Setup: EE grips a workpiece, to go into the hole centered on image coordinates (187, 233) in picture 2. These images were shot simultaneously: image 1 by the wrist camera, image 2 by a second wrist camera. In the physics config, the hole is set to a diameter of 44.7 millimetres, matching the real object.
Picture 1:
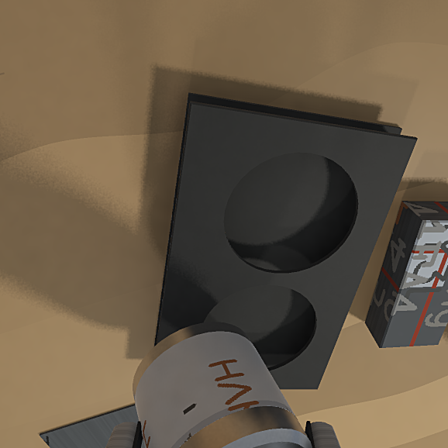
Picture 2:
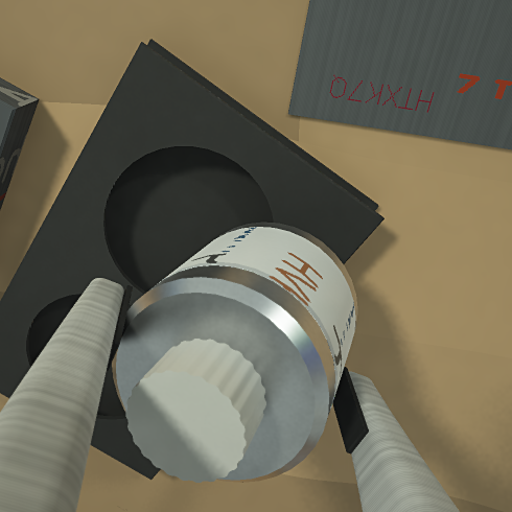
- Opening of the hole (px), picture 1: [259, 332]
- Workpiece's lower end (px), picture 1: [194, 367]
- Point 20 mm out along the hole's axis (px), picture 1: [271, 375]
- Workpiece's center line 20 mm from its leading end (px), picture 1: [214, 417]
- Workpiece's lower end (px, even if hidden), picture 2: [271, 304]
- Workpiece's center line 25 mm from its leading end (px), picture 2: [240, 347]
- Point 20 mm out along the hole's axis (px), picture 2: [174, 264]
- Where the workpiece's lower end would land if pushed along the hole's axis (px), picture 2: [272, 278]
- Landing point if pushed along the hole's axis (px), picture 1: [192, 335]
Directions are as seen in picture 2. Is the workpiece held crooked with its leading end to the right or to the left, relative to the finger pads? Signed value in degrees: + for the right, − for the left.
22
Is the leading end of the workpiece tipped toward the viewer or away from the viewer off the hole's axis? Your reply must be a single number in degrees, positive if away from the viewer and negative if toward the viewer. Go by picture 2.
3
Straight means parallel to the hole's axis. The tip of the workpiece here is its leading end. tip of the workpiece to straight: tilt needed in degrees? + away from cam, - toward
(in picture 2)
-3°
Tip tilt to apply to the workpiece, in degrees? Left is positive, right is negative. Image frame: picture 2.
+14°
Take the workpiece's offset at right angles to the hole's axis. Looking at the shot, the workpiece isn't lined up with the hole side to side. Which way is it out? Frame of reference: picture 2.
Right
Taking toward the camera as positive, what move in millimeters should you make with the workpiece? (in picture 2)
7 mm
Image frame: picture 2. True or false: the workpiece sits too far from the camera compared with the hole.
True
